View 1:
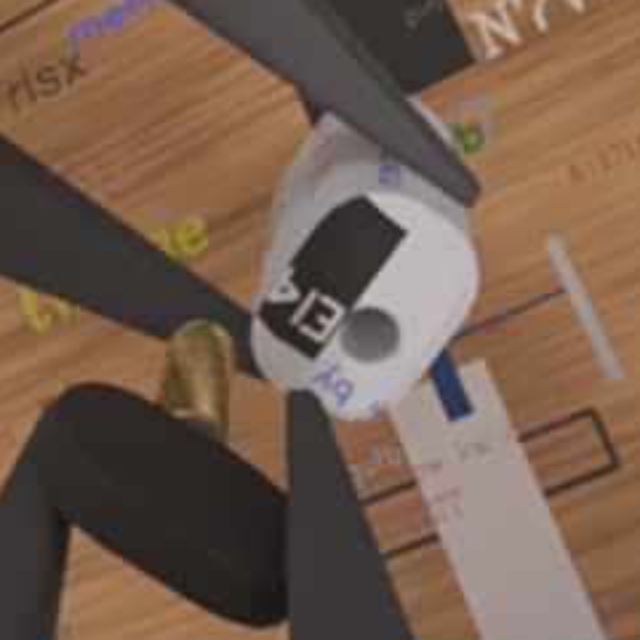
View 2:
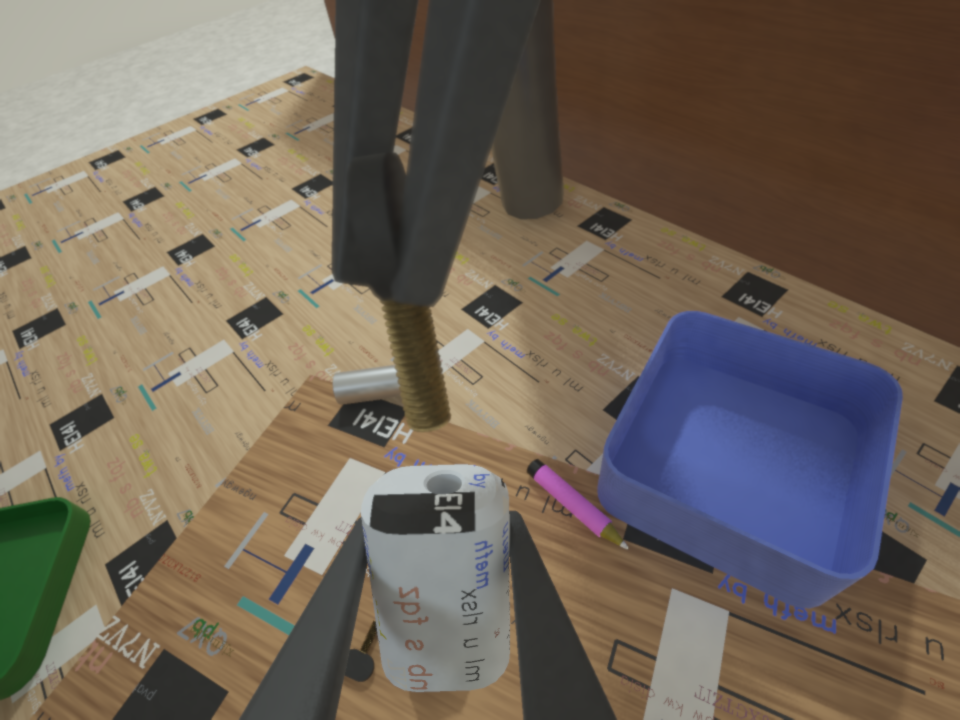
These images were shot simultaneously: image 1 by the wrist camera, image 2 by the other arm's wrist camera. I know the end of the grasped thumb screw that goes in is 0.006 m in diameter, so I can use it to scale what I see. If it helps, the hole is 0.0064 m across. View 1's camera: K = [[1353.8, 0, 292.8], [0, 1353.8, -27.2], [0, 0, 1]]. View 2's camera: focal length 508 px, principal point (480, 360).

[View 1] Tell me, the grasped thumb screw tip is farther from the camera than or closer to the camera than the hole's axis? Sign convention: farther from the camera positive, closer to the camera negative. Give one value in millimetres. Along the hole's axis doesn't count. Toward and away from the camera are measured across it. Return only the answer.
-8.0
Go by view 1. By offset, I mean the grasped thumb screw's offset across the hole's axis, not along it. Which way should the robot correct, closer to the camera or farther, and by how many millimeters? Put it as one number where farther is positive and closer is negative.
+8.0 mm
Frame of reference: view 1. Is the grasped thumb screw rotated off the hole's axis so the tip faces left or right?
left
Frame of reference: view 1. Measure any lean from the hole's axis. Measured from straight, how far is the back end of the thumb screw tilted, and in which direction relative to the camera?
6°, toward the camera
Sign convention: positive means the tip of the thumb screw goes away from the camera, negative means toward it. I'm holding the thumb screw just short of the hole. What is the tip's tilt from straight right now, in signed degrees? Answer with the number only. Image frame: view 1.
6
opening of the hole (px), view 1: (369, 338)
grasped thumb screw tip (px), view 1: (201, 352)
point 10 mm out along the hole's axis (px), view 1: (369, 387)
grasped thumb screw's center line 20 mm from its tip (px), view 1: (184, 460)
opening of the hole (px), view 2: (444, 481)
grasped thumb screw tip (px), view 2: (429, 421)
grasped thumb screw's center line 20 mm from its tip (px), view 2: (399, 272)
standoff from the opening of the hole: 21.9 mm
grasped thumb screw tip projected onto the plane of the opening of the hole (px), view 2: (439, 551)
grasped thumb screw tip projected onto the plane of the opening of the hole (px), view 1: (226, 249)
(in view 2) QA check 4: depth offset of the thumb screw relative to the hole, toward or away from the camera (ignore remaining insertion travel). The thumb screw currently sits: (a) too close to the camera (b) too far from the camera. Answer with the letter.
a
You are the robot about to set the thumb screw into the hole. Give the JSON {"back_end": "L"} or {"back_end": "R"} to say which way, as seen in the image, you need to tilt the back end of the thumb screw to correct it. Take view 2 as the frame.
{"back_end": "R"}
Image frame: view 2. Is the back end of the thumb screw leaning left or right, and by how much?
Left, 7°
